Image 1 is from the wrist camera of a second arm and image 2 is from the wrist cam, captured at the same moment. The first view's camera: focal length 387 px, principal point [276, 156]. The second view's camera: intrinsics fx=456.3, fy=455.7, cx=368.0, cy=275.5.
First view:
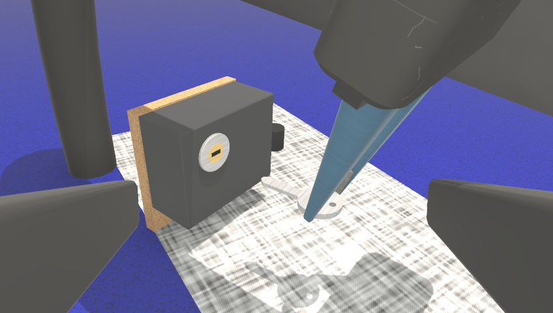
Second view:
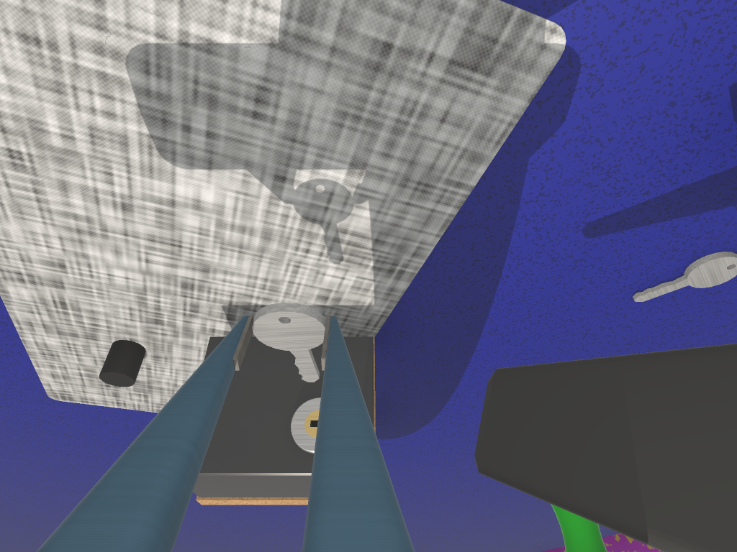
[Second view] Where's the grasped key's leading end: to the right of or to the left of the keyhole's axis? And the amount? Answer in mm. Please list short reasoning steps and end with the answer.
Tip at [311, 379], keyhole at [318, 423]
Gap along the axis ≈ 38.6 mm
Pushed straight in, it lands at [319, 416]
Its miss has a component of 2.1 px right
Scale that way ≈ 2.16 px/mm
Offset = 2.1 / 2.16 = 1.0 mm
Answer: 1.0 mm right
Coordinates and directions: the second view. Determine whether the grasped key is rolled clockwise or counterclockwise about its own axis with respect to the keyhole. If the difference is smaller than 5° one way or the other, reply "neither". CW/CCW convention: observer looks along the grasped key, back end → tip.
neither
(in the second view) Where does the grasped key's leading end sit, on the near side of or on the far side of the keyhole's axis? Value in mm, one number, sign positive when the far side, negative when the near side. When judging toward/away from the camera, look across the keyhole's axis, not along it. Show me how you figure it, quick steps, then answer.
The second view: tip at [311, 379], keyhole at [318, 423]
The first view: tip at [262, 179], keyhole at [215, 153]
Let g be the gap along the axis, d the offset away from the second view's camera, and s the offset to the right in the second view
s ≈ 1.0 mm
In the second view it looks 17.5 mm out along the axis: 0.38 g + 0.93 d - 0.01 s = 17.5
In the first view it looks 31.4 mm out along the axis: 0.78 g + 0.52 d - 0.35 s = 31.4
Solving: g = 38.7 mm, d = 3.0 mm
Answer: 3.0
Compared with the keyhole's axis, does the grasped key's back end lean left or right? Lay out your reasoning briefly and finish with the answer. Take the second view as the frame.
Tip at [311, 379]
50 mm back along its center line: [282, 309]
If it were straight, that would be at [296, 308]
The difference has a component of 13.8 px left
At about 3.15 px/mm, that's 13.8 / 3.15 = 4.4 mm
Its back end leans asin(4.4 / 50) = 5° that way, so its tip points right
Answer: Left
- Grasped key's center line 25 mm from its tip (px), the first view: [298, 193]
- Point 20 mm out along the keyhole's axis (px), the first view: [239, 163]
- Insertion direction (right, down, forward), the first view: [-0.79, -0.34, 0.51]
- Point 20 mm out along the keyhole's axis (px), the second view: [315, 406]
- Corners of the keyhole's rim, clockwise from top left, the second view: [310, 420], [327, 420], [327, 426], [310, 426]
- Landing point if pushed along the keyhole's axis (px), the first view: [216, 157]
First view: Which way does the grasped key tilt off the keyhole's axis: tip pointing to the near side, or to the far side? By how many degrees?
4° to the near side
